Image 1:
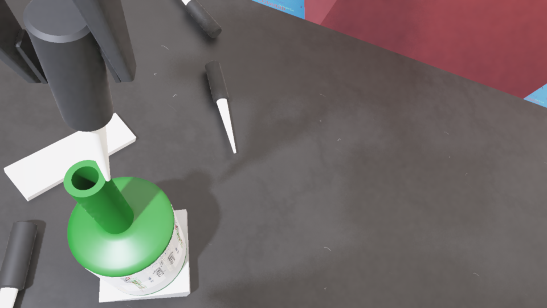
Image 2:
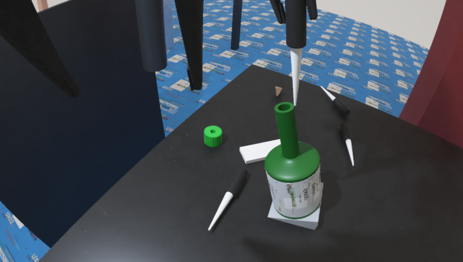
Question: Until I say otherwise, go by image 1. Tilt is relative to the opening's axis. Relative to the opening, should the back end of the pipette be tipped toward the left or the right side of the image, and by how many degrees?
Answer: Toward the left side, 9 degrees
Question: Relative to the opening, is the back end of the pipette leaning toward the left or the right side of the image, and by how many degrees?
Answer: Toward the right side, 9 degrees
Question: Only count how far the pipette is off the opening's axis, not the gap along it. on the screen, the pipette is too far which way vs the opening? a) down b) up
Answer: a
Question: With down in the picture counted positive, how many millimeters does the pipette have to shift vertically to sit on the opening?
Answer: -2 mm
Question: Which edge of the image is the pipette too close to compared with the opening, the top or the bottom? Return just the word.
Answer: bottom
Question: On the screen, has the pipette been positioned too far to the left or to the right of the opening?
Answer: It has been positioned too far to the right.
